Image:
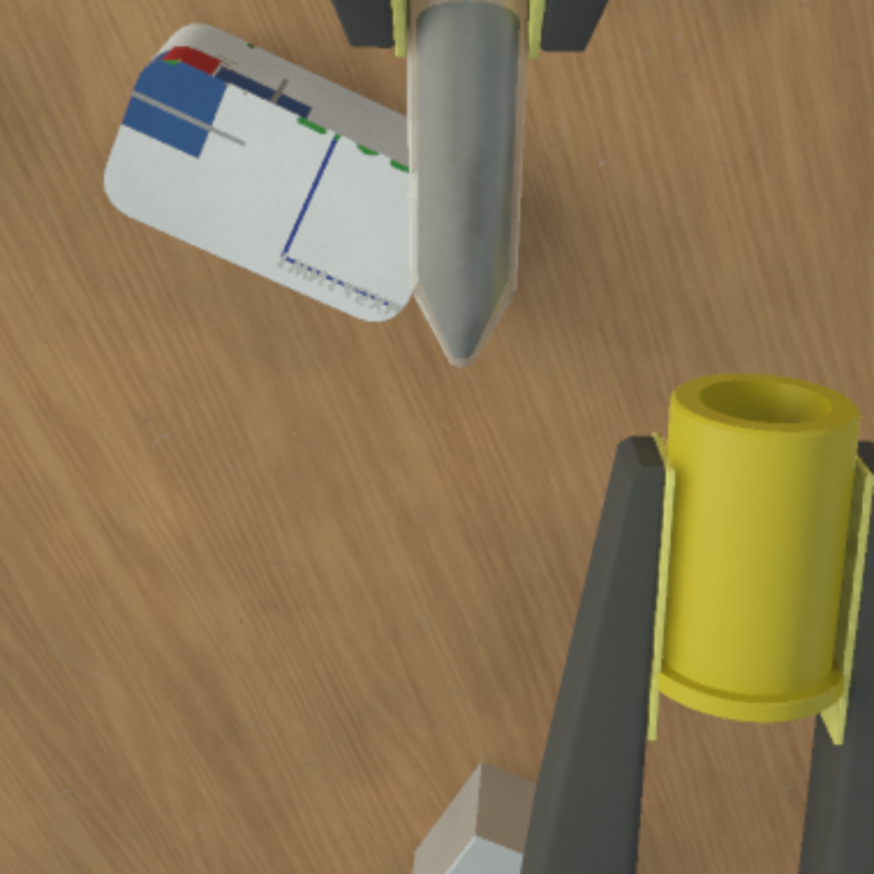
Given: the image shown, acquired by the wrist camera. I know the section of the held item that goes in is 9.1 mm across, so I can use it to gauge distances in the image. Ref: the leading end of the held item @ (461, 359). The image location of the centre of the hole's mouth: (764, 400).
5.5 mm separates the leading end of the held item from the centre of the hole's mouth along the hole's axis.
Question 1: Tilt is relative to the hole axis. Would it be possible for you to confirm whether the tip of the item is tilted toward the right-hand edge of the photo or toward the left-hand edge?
It is tilted toward the left-hand edge.
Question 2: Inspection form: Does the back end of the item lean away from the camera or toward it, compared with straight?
The back end leans 19° toward the camera.
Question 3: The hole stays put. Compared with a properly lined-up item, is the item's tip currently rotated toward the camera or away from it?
The tip is rotated 19° away from the camera.
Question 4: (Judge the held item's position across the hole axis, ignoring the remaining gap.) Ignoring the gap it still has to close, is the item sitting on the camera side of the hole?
Yes
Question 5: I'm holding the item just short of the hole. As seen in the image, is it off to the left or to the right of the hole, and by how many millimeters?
To the left, 28 mm
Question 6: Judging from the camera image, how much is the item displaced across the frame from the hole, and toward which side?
28 mm toward the left
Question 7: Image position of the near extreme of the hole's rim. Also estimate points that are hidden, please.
(770, 422)
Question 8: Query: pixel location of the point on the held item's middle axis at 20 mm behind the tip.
(465, 159)
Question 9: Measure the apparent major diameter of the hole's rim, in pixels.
133 px
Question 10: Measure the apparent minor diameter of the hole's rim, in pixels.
41 px
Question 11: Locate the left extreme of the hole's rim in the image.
(698, 396)
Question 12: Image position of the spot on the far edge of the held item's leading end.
(463, 352)
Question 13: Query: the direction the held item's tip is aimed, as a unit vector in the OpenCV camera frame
[-0.01, 0.81, 0.59]
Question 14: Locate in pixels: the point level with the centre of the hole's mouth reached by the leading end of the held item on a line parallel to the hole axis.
(460, 418)
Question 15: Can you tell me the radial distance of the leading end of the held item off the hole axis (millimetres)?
30 mm
